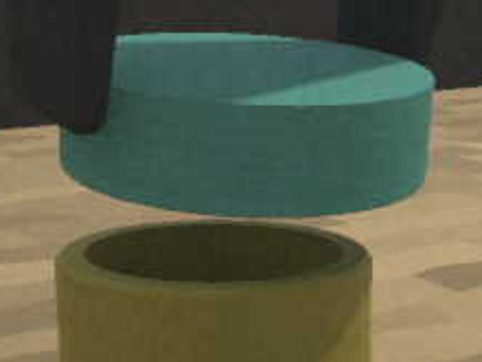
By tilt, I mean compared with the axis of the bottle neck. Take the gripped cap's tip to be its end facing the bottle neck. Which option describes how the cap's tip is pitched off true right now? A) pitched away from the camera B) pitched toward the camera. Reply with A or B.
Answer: A
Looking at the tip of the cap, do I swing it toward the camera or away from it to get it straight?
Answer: Toward
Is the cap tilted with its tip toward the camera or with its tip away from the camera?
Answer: It's tilted 5° with its tip away from the camera.
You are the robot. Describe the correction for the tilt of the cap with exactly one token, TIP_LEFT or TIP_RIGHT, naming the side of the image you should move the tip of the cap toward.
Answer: TIP_RIGHT
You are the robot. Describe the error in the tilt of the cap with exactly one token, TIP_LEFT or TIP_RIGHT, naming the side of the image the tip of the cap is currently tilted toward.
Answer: TIP_LEFT
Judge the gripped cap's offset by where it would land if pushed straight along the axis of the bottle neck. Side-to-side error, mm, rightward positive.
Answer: 3.5 mm
